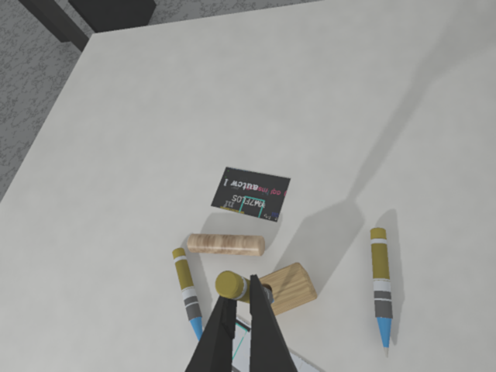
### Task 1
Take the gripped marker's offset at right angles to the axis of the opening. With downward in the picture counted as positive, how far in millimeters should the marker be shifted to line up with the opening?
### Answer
-4.3 mm
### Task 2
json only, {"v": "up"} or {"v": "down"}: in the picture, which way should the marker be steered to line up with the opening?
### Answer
{"v": "up"}
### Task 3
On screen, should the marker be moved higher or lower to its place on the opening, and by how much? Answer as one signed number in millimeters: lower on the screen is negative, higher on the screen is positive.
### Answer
+4.3 mm
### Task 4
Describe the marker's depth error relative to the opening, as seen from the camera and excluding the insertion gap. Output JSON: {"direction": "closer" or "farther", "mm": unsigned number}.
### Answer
{"direction": "closer", "mm": 10.9}
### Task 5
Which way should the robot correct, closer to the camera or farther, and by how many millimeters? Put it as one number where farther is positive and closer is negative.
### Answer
+10.9 mm
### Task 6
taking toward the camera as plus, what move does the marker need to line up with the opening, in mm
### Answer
-10.9 mm
